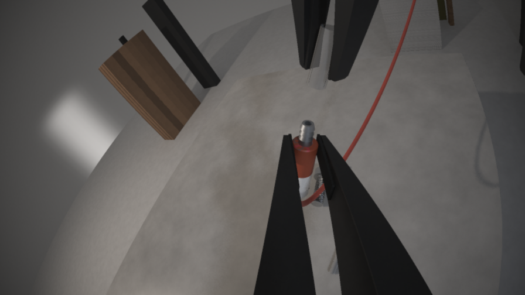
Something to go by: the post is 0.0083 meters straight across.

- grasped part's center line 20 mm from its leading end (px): (325, 51)
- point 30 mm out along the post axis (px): (314, 70)
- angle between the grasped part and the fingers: 11°
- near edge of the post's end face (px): (307, 126)
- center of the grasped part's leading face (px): (316, 84)
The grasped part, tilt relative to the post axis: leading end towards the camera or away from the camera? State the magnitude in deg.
7° away
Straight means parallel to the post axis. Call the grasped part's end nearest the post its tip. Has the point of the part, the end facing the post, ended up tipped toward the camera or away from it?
Away from it
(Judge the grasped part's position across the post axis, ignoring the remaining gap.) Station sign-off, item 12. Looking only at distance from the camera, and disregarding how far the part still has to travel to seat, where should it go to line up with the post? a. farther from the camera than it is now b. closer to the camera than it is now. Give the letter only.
b
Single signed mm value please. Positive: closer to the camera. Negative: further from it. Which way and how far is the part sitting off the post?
-14.0
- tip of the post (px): (308, 123)
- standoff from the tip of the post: 17.0 mm
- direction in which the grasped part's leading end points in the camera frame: [-0.10, 0.65, 0.75]
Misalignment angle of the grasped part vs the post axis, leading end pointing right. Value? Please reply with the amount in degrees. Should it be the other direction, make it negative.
-8
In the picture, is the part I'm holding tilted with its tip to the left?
Yes
